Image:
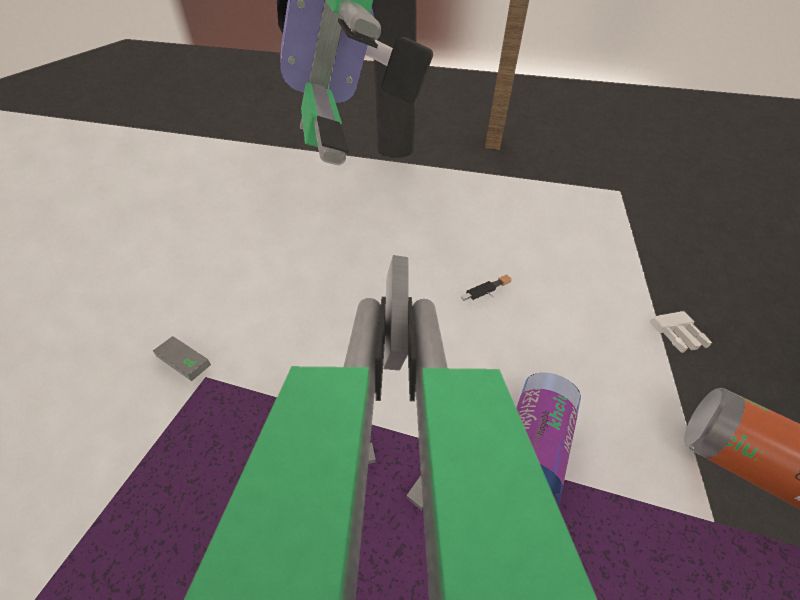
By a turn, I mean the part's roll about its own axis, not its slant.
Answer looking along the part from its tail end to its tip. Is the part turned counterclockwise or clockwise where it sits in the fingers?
clockwise

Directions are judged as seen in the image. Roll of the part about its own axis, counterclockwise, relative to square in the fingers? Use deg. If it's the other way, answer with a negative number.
-11

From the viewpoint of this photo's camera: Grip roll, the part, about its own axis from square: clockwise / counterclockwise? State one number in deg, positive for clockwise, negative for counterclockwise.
11

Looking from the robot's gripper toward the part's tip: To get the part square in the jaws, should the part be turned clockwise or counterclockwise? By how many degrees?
11° counterclockwise
